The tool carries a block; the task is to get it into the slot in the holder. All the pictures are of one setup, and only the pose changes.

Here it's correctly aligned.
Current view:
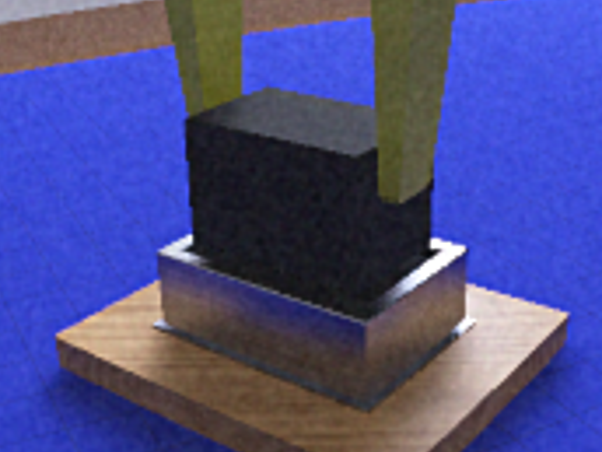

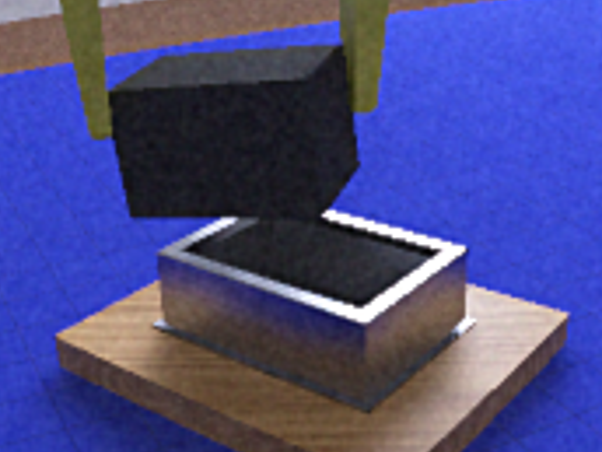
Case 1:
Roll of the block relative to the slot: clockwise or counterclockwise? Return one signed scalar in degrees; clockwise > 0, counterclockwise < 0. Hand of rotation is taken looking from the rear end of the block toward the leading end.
-19
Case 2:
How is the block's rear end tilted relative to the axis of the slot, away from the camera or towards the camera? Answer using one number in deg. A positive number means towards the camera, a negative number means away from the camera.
-1
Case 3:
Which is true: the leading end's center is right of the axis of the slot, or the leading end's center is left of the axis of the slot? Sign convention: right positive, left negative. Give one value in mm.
-15
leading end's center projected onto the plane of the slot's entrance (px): (249, 240)

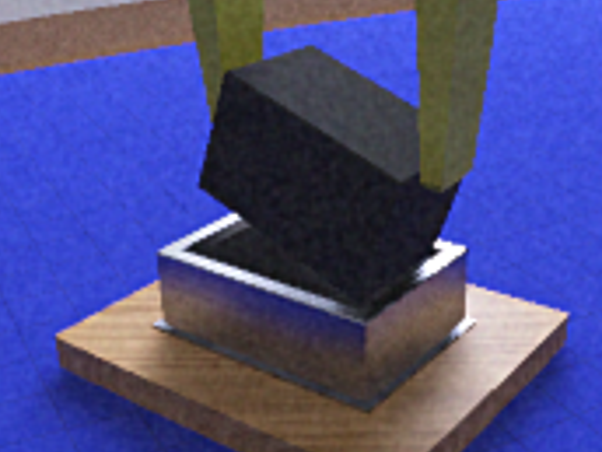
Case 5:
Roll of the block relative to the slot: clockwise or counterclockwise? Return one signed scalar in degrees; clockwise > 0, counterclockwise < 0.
1
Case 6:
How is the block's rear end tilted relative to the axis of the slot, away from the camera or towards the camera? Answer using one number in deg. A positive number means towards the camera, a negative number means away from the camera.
12
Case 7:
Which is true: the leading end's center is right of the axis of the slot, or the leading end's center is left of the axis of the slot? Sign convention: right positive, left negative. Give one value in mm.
1
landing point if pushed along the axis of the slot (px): (316, 254)

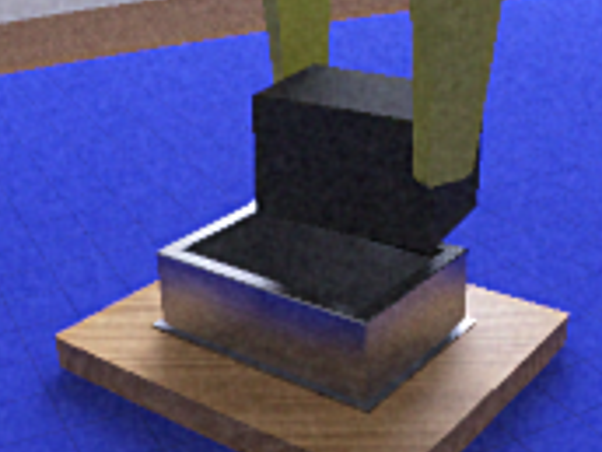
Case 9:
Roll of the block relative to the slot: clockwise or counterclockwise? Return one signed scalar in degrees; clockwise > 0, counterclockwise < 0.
-8
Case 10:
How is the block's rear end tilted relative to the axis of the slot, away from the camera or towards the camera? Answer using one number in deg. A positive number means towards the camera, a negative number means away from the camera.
1
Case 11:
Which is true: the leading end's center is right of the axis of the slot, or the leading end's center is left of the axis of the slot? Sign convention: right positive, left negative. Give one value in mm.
14
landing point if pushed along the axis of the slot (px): (367, 215)

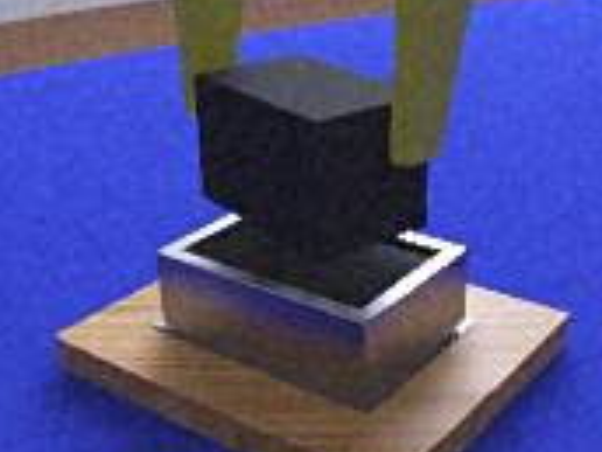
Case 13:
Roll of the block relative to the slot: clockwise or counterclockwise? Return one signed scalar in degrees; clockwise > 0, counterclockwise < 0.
17
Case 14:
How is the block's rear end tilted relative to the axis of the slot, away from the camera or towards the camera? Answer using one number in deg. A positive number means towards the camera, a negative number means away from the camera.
0
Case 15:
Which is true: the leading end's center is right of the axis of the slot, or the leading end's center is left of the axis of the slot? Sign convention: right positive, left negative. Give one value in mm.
0
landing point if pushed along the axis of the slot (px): (311, 245)

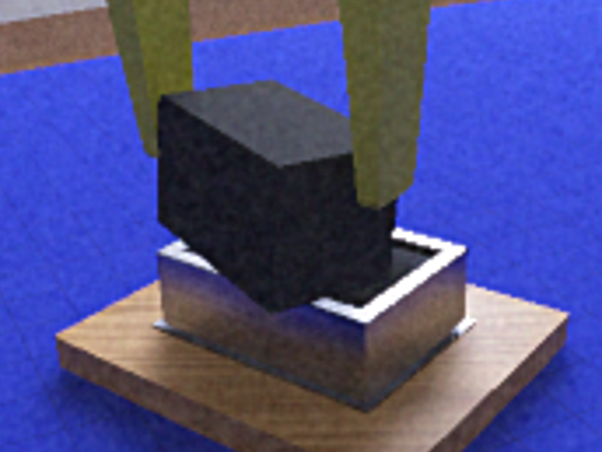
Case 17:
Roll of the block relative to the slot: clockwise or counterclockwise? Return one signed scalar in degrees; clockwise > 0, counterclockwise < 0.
18
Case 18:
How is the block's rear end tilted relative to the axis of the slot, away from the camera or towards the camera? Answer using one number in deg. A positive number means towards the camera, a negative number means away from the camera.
1
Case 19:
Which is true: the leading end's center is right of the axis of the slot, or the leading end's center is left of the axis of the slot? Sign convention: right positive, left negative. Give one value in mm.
-10
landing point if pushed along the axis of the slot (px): (269, 278)

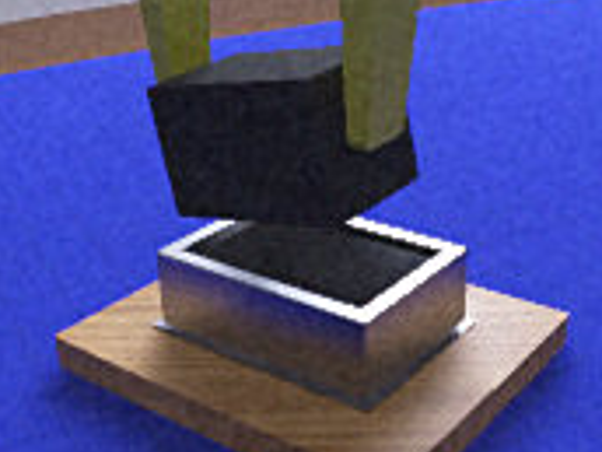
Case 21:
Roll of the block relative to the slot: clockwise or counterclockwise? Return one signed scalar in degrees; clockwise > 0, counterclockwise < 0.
2
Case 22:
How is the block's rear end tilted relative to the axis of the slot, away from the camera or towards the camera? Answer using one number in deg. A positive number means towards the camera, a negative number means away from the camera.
-5
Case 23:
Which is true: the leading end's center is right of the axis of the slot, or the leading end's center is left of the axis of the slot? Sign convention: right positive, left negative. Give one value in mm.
-3
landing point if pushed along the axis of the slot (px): (298, 258)

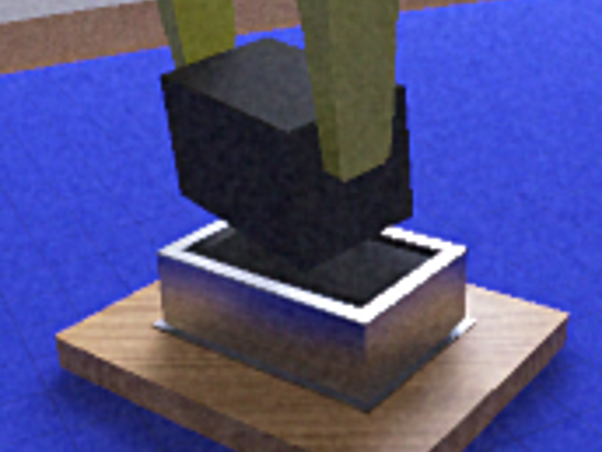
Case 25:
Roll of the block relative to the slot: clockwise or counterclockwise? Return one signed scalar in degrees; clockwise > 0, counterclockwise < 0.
15
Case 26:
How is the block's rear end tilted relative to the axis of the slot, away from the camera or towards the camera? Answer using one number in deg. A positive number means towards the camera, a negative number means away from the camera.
6
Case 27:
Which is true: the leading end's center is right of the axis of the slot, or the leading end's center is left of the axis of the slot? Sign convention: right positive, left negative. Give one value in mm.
-4
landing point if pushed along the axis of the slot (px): (294, 260)
